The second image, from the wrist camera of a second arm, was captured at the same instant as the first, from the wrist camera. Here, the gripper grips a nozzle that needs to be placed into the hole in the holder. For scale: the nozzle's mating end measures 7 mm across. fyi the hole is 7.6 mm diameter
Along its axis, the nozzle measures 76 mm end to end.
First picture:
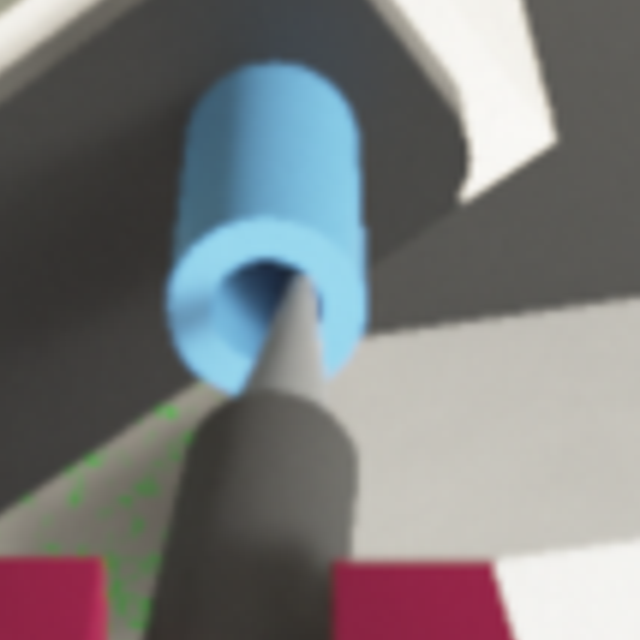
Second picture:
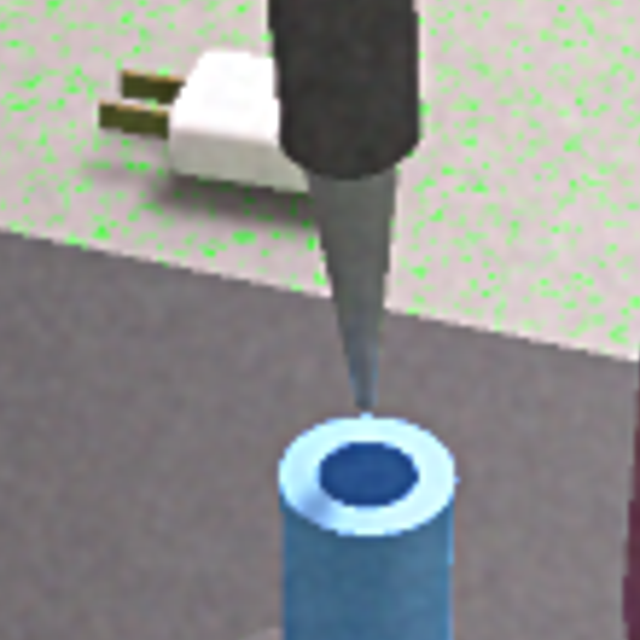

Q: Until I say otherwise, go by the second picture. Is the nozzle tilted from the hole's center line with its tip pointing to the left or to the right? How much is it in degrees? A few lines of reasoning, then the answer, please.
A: Tip at (365, 403)
30 mm back along its center line: (346, 73)
If it were straight, that would be at (367, 60)
The difference has a component of 20.8 px to the left
At about 14.88 px/mm, that's 20.8 / 14.88 = 1.4 mm
Its rear end leans asin(1.4 / 30) = 3° that way, so its tip points to the right
Final answer: right, 3°
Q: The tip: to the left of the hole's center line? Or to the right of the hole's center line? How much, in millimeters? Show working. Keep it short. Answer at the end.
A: Tip at (365, 403), hole at (367, 474)
Gap along the axis ≈ 3.3 mm
Pushed straight in, it lands at (364, 437)
Its miss has a component of 3.0 px to the left
Scale that way ≈ 13.34 px/mm
Offset = 3.0 / 13.34 = 0.2 mm
Final answer: left, 0.2 mm
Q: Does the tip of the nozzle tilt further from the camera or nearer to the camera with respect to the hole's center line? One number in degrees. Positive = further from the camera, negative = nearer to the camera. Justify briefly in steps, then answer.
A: Tip at (365, 403)
30 mm back along its center line: (346, 73)
If it were straight, that would be at (367, 60)
The difference has a component of 12.3 px nearer to the camera
At about 7.74 px/mm, that's 12.3 / 7.74 = 1.6 mm
Its rear end leans asin(1.6 / 30) = 3° that way, so its tip points further from the camera
Final answer: 3
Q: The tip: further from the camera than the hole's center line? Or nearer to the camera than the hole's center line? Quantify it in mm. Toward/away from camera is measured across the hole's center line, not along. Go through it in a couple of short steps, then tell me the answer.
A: The second picture: tip at (365, 403), hole at (367, 474)
The first picture: tip at (303, 283), hole at (266, 309)
Let g be the gap along the axis, d the offset away from the second picture's camera, and s the offset to the right in the second picture
s ≈ -0.2 mm
In the second picture it looks 5.3 mm out along the axis: 0.75 g + 0.66 d = 5.3
In the first picture it looks -1.8 mm out along the axis: 0.41 g - 0.73 d + 0.55 s = -1.8
Solving: g = 3.4 mm, d = 4.2 mm
Final answer: further, 4.2 mm
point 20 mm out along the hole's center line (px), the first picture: (262, 448)
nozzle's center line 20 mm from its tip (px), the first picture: (279, 426)
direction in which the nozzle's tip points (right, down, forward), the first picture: [0.07, -0.45, 0.89]
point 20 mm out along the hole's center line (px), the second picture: (369, 256)
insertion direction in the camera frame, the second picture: [0.00, 0.83, 0.56]
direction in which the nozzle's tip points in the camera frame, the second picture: [0.05, 0.80, 0.60]
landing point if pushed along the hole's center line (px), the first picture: (303, 263)
